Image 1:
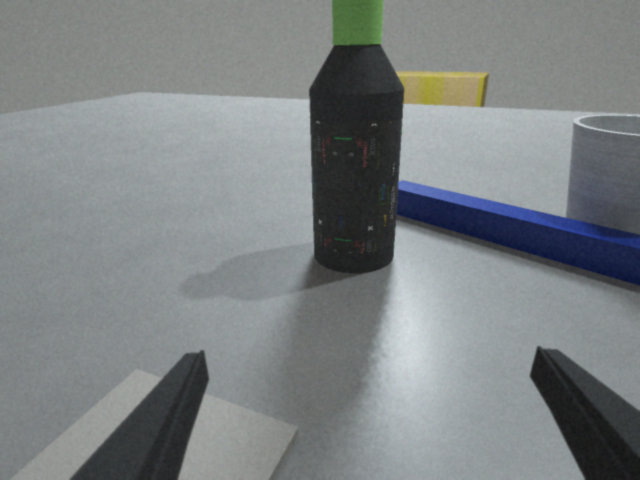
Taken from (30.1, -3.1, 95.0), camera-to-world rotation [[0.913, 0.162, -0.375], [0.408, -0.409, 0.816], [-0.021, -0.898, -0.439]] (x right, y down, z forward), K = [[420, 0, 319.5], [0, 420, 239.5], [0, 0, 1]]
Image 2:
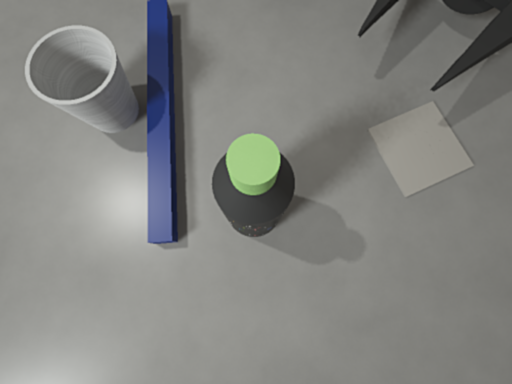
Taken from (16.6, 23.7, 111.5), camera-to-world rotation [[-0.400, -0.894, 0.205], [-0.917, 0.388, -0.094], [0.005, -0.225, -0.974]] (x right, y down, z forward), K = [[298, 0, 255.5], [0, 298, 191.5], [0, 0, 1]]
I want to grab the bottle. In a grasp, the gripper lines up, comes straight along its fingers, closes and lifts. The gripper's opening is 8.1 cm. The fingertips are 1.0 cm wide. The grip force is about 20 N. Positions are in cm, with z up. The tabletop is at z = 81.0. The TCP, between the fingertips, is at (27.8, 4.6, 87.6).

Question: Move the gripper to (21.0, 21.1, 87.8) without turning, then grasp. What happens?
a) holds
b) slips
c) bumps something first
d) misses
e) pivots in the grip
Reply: a

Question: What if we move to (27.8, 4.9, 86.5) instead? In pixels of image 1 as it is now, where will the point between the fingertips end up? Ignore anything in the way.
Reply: (371, 387)
